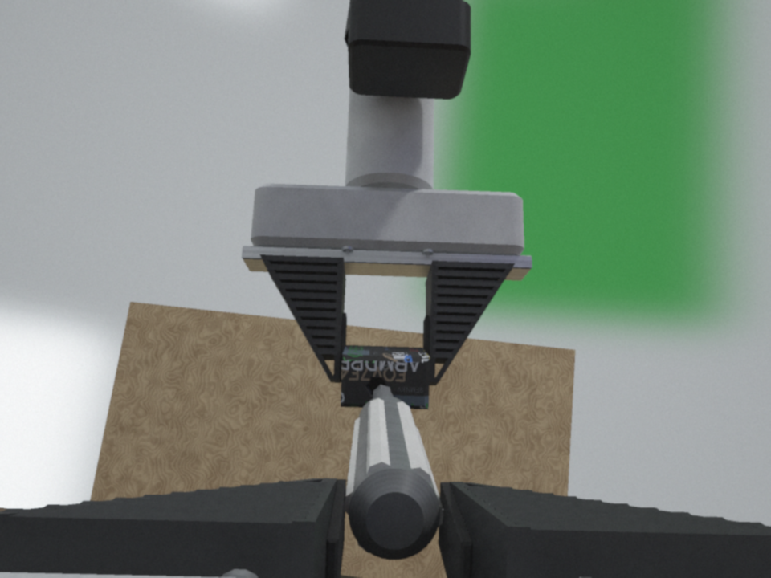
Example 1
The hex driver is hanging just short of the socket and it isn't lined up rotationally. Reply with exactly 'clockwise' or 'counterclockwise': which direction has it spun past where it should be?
clockwise
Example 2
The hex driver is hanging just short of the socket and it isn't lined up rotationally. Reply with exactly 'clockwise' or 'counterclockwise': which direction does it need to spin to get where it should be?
counterclockwise
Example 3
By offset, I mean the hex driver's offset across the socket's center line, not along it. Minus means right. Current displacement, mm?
-2.1 mm
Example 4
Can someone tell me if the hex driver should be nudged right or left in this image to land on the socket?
It should be nudged left.
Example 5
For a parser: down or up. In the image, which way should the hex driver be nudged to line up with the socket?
up
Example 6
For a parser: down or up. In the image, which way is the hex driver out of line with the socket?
down
